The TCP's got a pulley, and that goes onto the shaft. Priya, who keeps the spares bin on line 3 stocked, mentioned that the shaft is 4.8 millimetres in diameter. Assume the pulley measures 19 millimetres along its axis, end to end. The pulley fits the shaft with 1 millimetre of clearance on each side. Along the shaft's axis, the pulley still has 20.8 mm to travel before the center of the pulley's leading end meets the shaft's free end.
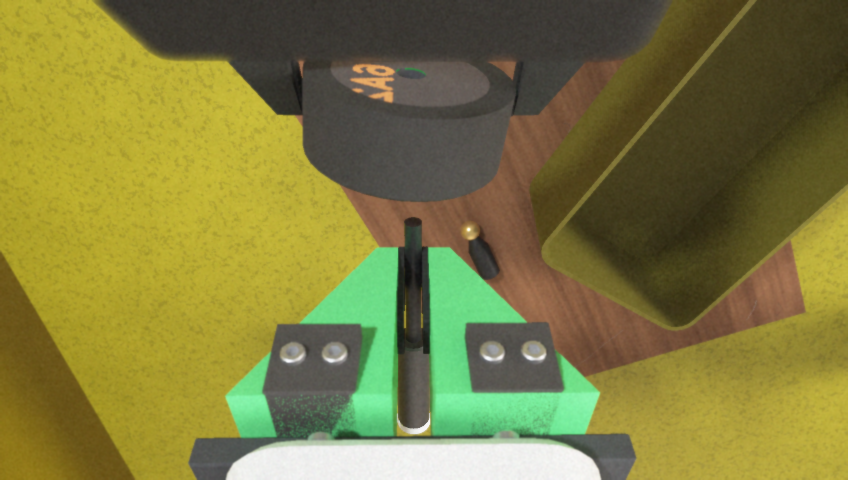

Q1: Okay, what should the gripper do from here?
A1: Swing the pulley's back end 7° left, pivoting on its leading end. Shift the pulley 3 mm right. Then slide it straight on.
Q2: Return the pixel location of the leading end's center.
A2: x=402, y=150
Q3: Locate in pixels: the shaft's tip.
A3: x=413, y=221
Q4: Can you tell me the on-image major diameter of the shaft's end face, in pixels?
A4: 18 px
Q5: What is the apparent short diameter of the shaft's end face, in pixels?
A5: 10 px
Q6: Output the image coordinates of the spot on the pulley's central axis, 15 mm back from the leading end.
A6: x=409, y=90
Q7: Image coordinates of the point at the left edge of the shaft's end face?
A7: x=404, y=222
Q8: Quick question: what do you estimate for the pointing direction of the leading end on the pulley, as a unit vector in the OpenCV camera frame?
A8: [-0.12, 0.80, 0.59]
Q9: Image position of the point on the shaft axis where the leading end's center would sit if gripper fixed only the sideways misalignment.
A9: x=412, y=149
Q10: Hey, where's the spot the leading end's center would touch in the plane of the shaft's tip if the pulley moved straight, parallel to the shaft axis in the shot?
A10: x=403, y=223
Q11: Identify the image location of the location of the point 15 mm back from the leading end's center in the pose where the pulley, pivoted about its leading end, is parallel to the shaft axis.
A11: x=401, y=89
